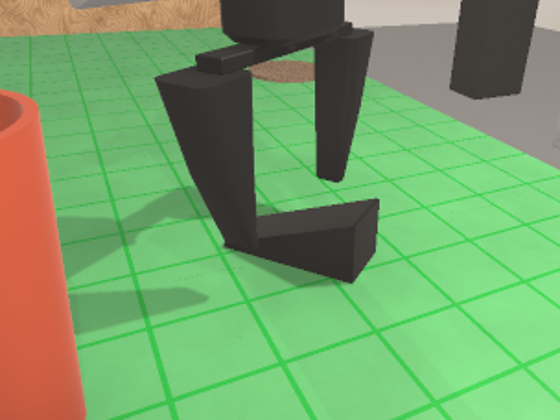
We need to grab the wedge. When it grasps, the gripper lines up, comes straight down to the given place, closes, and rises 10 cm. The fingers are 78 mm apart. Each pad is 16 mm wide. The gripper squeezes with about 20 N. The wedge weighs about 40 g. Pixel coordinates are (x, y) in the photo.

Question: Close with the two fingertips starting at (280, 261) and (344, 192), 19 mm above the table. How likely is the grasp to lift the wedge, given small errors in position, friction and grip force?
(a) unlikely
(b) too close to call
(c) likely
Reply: c
